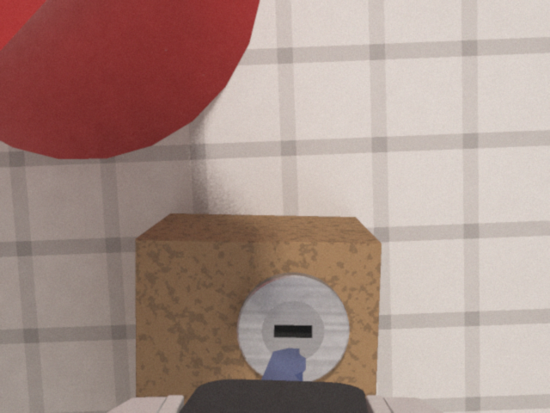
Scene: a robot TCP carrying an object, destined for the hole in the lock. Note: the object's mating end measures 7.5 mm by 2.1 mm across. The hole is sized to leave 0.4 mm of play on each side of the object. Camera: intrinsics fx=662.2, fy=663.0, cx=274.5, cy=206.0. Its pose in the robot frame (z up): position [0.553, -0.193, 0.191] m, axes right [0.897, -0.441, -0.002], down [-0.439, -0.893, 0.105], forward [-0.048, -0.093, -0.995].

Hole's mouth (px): (293, 331)
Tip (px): (293, 353)
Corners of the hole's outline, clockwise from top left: (274, 324), (312, 325), (312, 338), (273, 337)
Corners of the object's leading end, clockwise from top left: (288, 348), (299, 348), (299, 358), (288, 358)
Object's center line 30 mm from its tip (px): (279, 401)
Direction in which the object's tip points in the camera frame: [0.10, -0.02, 0.99]
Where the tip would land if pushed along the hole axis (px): (292, 334)
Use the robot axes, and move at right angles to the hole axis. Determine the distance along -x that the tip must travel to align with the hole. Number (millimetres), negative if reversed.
0
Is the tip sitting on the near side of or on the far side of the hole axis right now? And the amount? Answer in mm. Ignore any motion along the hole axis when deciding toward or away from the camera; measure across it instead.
Far side, 1 mm
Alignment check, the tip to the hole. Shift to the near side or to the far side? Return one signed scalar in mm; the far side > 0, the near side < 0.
-1
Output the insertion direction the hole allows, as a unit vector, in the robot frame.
[0.00, 0.00, -1.00]
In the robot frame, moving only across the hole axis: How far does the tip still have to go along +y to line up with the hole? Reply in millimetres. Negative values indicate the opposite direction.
0
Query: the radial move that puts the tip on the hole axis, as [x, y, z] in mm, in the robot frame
[0.4, 0.5, 0.0]
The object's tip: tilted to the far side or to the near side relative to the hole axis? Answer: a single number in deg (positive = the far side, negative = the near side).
5
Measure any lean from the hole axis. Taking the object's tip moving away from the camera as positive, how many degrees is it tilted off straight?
5°
